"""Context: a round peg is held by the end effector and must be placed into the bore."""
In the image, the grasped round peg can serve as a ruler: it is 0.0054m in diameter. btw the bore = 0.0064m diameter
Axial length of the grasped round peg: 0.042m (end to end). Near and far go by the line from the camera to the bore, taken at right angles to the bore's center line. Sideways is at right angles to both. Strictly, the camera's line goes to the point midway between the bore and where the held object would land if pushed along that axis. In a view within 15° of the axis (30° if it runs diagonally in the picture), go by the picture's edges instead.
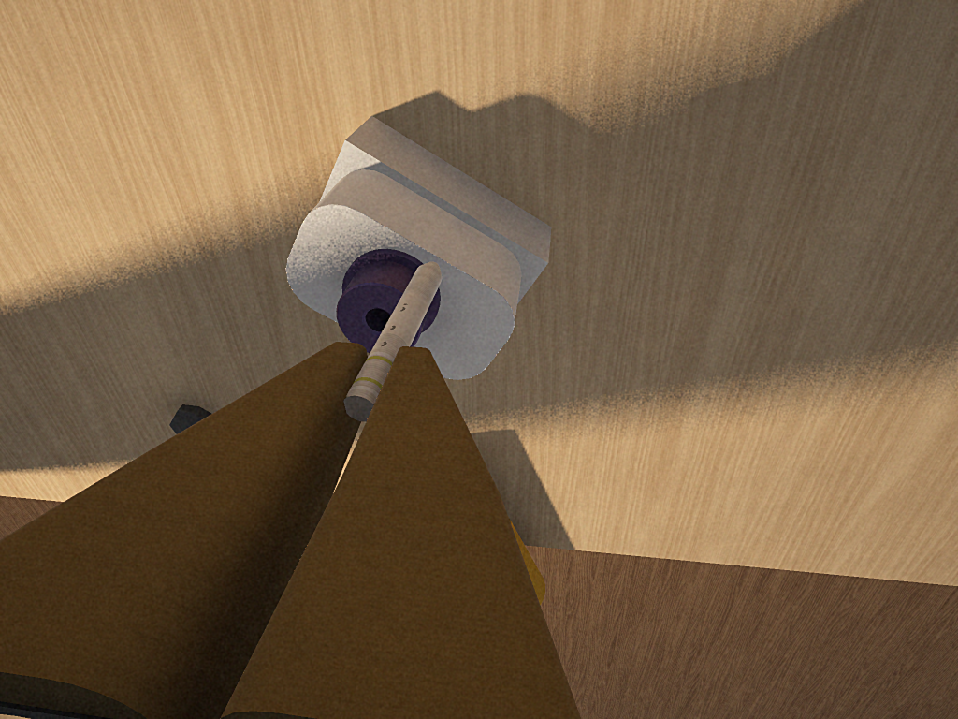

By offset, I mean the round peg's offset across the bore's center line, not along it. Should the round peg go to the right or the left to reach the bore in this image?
The left
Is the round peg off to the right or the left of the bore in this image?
The right
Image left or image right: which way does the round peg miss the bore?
Image right
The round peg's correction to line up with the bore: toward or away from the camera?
Away
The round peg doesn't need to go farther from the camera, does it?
Yes, it does.
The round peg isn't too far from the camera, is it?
No, it isn't.
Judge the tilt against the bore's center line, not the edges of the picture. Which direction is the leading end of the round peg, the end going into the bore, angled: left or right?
right
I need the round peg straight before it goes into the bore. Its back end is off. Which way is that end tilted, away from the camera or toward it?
Away from the camera.
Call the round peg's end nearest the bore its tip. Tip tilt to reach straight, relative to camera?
5° away from the camera.
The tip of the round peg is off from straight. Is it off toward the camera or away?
toward
